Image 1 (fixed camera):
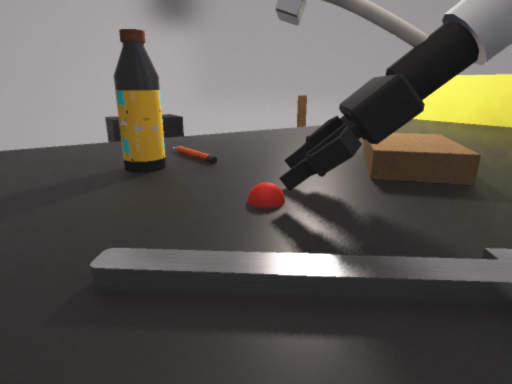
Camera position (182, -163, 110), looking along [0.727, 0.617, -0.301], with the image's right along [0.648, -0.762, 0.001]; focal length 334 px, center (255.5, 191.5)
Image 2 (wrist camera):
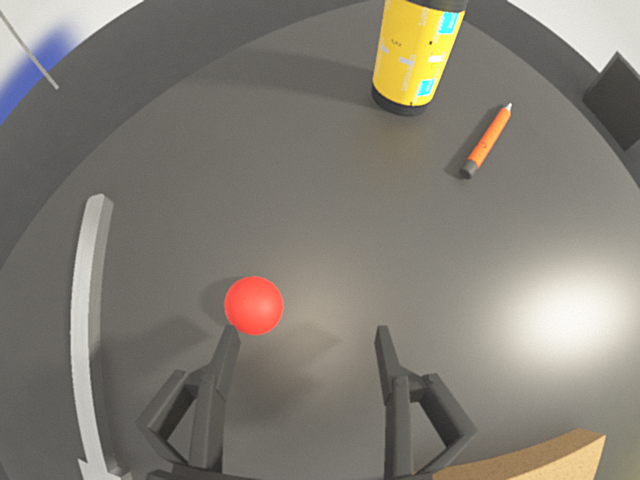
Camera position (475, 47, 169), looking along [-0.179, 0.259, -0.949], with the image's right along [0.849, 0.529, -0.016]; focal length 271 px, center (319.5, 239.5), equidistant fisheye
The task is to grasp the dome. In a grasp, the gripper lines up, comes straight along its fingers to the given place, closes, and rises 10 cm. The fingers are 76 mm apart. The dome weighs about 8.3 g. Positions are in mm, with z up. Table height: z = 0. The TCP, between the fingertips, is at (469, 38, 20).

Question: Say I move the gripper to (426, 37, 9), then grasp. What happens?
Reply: It's held firmly, and lifts cleanly.

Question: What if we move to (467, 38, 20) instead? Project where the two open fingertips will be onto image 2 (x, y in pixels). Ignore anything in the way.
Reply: (234, 331) and (372, 332)

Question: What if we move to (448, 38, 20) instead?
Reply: (209, 312) and (342, 315)

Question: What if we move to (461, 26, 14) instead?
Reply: (221, 341) and (351, 345)

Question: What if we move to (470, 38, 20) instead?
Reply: (238, 334) and (376, 335)

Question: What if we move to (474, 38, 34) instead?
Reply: (237, 340) and (388, 340)

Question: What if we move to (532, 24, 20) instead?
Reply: (321, 415) and (452, 402)
